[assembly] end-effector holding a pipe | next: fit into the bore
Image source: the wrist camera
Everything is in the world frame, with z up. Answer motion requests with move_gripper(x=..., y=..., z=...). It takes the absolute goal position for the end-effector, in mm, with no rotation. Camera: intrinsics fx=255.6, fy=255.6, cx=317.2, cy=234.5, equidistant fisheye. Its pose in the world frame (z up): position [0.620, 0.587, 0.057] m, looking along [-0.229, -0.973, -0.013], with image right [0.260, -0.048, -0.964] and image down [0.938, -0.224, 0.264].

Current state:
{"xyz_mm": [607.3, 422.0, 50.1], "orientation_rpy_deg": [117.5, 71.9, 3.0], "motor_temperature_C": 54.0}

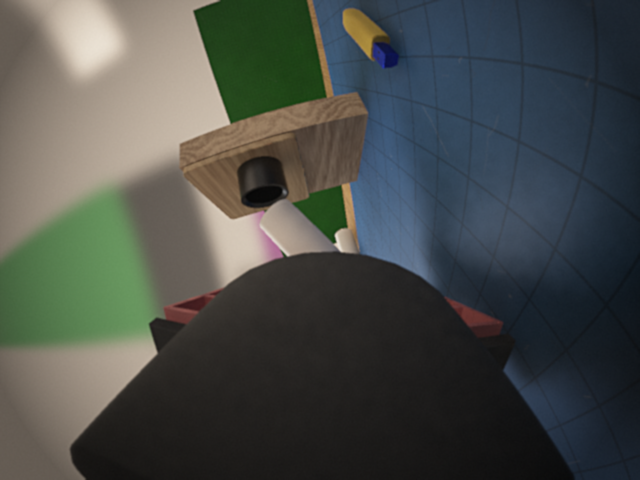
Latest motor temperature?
54.0 C

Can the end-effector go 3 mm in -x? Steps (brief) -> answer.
Now at [607.3, 422.0, 50.1]
Move by [-3.0, 0.0, 0.0]
x: 607.3 - 3.0 = 604.3
y: 422.0 + 0.0 = 422.0
z: 50.1 + 0.0 = 50.1
Answer: move_gripper(x=604.3, y=422.0, z=50.1)
